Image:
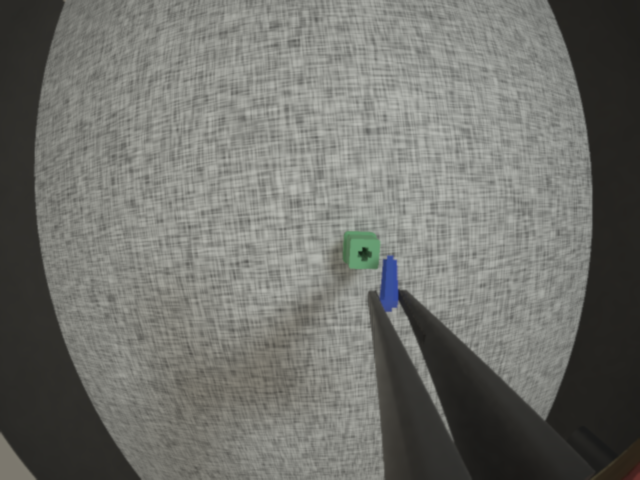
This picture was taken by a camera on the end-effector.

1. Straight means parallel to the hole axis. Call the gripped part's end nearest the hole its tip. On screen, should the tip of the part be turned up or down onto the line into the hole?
down

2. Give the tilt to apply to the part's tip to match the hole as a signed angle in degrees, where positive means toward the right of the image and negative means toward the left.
-14°

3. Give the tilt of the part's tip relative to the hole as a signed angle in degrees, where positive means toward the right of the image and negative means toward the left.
+14°

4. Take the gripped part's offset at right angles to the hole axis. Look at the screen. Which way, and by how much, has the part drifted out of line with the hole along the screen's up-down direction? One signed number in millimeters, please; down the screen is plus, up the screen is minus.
+3.7 mm

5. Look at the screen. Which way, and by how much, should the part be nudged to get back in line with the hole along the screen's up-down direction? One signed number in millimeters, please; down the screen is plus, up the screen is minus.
-3.7 mm

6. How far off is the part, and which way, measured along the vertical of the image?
3.7 mm toward the bottom

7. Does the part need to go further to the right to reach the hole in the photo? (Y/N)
N
